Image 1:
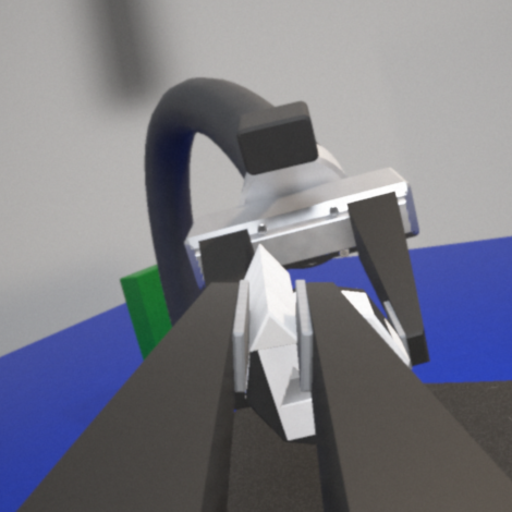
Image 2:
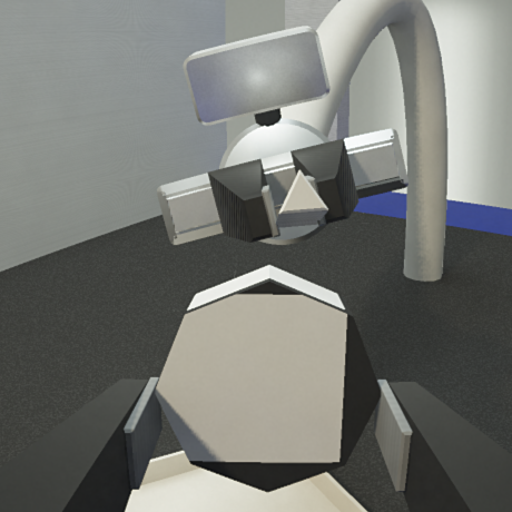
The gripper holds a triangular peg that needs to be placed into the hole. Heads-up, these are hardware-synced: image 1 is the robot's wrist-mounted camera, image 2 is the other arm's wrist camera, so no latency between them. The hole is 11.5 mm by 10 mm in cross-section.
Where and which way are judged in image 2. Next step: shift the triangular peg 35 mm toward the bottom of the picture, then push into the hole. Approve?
Not yet. Tilt the triangular peg's back end 13° toward the top of the picture, pivoting on its leading end. Roll it 6° counterclockwise, as seen from its back end. Then make that move, and slide it straight in.
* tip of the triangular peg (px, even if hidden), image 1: (263, 265)
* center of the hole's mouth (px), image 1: (300, 390)
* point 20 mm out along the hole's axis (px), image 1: (305, 437)
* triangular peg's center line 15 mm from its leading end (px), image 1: (269, 304)
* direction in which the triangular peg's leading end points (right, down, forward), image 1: [-0.14, -0.45, 0.88]
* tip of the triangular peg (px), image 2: (302, 197)
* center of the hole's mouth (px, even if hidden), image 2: (300, 364)
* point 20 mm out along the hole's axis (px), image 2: (296, 337)
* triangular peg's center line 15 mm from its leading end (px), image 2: (297, 208)
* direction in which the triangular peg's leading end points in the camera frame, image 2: [0.06, 0.00, -1.00]
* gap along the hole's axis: 2 mm
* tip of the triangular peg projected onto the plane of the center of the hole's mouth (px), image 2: (303, 197)
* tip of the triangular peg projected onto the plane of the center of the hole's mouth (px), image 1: (263, 262)
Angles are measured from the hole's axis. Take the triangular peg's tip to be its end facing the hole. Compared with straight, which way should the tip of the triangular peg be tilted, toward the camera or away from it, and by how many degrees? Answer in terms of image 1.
Away from the camera, 12°
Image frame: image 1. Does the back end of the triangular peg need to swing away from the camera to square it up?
No
